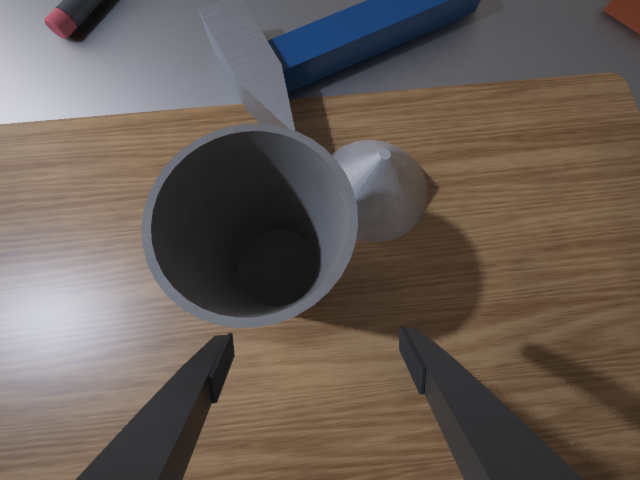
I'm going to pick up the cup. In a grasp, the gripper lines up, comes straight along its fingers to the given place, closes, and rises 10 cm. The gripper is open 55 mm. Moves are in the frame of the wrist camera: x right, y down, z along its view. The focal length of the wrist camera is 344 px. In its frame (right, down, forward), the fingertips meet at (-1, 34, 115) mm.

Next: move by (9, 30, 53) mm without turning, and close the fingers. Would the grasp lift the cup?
No

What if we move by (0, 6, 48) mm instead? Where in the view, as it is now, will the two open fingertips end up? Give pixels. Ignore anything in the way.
(259, 325) and (375, 320)

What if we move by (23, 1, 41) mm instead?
(308, 317) and (429, 313)

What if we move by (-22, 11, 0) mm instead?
(166, 378) and (332, 371)

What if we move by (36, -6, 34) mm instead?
(337, 305) and (464, 301)

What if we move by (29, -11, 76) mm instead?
(321, 282) and (420, 278)

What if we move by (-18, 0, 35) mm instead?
(213, 319) and (340, 314)
